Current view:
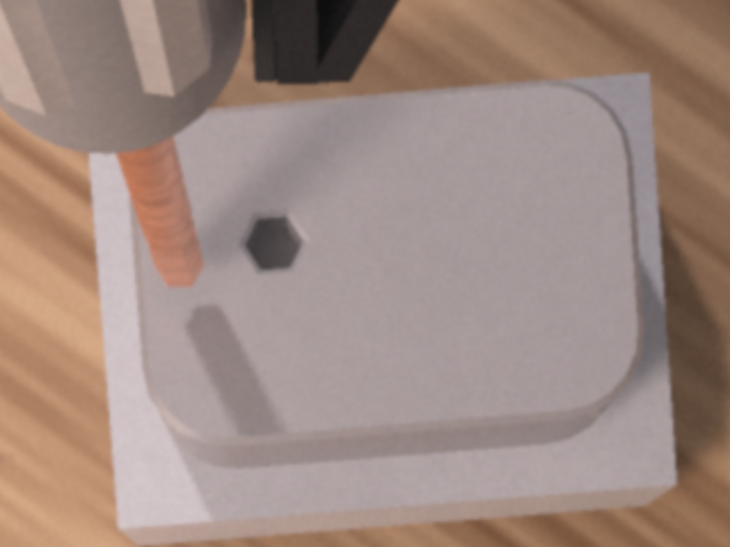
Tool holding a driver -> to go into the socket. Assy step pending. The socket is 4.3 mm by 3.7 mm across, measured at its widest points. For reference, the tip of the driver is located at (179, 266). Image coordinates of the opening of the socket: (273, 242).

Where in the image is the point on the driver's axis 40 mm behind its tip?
(119, 58)
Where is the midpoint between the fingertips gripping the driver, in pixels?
(109, 37)
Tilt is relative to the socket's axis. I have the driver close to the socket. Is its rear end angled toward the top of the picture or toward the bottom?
Top
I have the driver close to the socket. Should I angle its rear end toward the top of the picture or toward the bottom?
Bottom
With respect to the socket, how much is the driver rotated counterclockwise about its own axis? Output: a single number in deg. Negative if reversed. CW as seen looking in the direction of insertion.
-4
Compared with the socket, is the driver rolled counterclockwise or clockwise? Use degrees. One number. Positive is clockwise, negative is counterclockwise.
4
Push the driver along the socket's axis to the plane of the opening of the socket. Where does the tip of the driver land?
(183, 276)
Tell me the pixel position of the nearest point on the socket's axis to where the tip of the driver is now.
(272, 232)
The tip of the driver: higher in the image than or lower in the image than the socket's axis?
lower
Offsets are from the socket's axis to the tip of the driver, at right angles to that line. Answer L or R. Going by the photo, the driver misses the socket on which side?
L
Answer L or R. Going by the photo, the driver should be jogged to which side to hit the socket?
R
